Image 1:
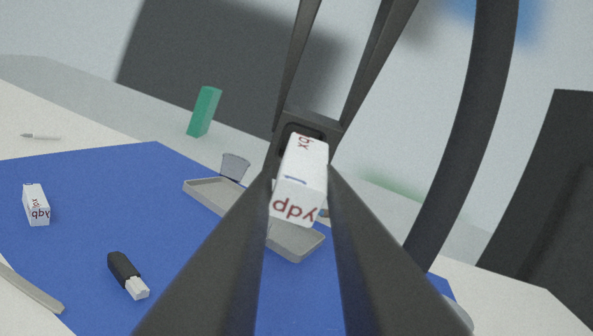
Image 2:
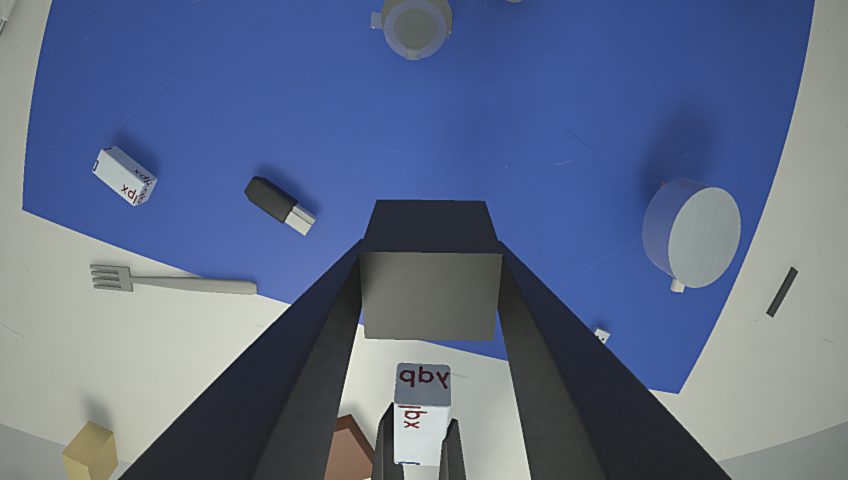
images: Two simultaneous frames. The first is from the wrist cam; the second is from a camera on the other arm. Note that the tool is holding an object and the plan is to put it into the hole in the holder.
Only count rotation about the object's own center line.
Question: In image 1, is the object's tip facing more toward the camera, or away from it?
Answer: Away

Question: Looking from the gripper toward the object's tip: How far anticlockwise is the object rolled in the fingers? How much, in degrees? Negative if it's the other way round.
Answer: -19

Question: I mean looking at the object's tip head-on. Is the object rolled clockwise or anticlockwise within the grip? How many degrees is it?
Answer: 19° anticlockwise

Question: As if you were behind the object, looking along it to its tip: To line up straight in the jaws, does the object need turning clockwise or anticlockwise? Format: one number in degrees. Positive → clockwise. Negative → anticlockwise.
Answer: -19
